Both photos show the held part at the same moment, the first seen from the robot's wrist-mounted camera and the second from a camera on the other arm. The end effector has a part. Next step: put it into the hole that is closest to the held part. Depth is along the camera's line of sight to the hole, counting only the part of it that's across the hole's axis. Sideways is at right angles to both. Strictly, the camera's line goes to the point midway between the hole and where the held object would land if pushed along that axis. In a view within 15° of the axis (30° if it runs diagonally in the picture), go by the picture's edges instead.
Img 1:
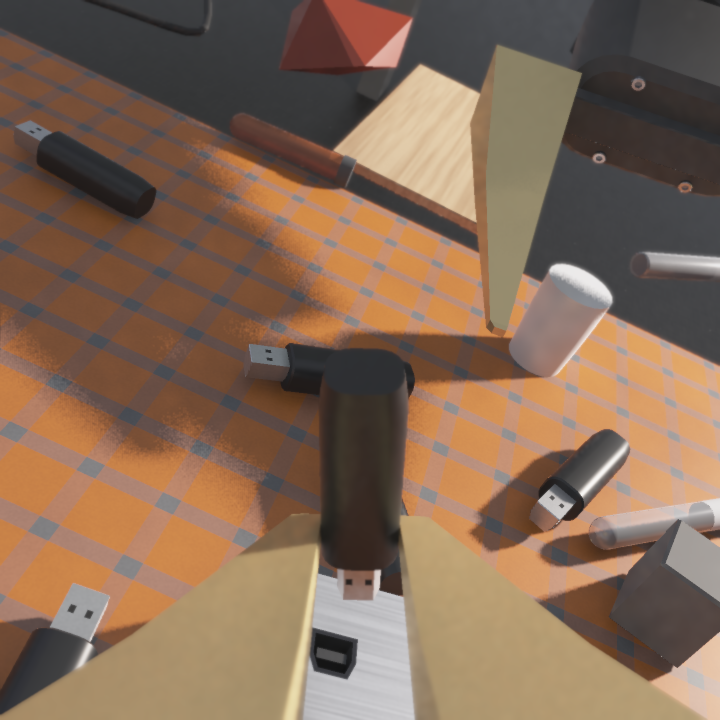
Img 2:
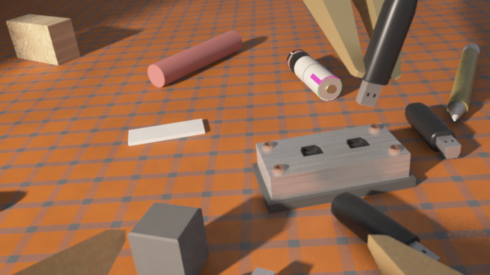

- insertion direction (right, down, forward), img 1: [-0.35, 0.72, 0.60]
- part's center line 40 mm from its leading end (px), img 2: [393, 22]

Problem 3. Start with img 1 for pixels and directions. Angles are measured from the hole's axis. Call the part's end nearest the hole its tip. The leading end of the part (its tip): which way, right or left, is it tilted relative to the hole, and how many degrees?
Right, 18°
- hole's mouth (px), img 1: [332, 653]
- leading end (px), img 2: [363, 103]
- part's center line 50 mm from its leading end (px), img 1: [364, 383]
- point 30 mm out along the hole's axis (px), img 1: [386, 571]

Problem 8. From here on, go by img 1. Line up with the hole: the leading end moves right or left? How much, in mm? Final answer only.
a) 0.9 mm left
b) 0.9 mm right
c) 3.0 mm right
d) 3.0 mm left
c

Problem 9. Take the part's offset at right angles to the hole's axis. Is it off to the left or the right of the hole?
left
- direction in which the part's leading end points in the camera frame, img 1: [-0.02, 0.78, 0.62]
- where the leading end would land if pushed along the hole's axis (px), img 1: [321, 644]
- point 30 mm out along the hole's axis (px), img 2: [357, 88]
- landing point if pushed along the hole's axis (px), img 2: [362, 143]

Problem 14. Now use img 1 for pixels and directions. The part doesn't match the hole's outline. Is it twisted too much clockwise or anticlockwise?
anticlockwise

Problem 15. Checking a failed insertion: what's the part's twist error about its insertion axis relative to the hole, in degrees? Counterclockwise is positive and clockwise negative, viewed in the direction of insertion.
3°
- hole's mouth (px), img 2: [356, 142]
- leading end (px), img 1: [358, 584]

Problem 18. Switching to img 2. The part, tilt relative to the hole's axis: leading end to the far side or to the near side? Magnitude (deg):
near side, 7°
